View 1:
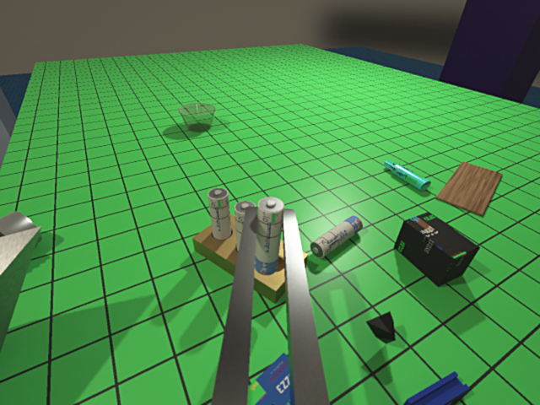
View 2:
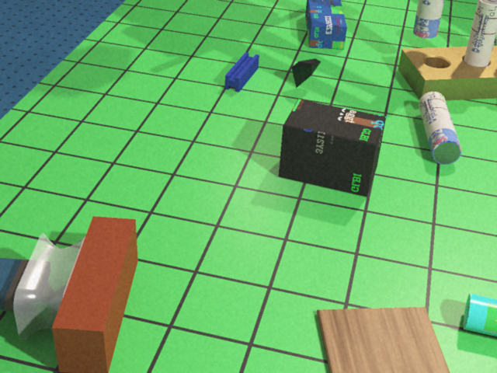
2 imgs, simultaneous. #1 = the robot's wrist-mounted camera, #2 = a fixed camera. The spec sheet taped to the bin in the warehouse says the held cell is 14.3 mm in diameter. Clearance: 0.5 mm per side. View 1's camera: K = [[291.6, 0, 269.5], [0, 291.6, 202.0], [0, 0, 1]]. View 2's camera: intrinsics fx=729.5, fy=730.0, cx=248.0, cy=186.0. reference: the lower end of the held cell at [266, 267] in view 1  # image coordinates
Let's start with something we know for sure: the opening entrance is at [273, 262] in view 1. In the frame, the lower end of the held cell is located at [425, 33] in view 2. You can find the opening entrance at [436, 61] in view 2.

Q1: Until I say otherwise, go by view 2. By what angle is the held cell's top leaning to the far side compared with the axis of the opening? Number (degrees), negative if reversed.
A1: -2
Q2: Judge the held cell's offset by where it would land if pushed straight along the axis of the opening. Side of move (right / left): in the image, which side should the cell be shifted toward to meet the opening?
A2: Right
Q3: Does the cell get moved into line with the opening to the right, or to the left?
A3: right
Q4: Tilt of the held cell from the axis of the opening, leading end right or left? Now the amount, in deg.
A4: right, 1°
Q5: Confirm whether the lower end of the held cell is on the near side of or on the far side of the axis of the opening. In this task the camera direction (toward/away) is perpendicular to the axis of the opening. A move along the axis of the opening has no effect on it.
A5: far side
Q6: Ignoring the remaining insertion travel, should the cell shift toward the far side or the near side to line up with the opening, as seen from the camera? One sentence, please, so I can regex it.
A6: It should shift toward the near side.
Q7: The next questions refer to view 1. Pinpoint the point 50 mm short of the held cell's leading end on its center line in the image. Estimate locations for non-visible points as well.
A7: [271, 204]
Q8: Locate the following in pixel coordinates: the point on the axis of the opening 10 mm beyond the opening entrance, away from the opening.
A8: [274, 252]
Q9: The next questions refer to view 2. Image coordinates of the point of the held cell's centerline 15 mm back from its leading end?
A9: [429, 9]
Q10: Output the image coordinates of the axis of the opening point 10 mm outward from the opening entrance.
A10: [439, 45]
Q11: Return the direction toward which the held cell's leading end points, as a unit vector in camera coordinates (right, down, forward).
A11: [-0.02, 0.79, 0.61]
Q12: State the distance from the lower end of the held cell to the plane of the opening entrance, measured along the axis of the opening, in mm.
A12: 11 mm
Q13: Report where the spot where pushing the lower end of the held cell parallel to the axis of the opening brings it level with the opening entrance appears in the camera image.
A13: [421, 51]
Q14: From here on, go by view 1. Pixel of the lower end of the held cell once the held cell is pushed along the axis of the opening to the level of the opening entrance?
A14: [265, 278]
